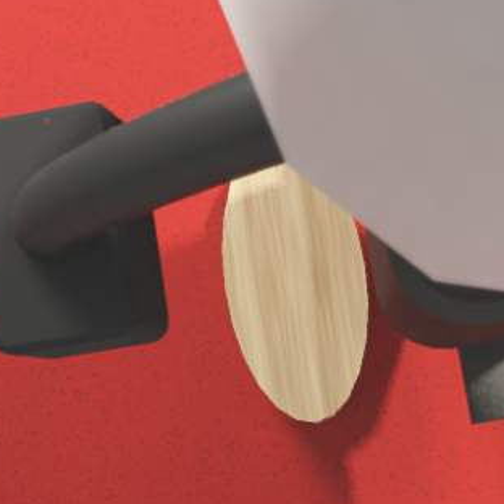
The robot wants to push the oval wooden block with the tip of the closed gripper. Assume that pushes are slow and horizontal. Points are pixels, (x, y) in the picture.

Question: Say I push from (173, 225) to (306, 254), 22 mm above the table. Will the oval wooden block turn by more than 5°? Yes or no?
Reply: Yes
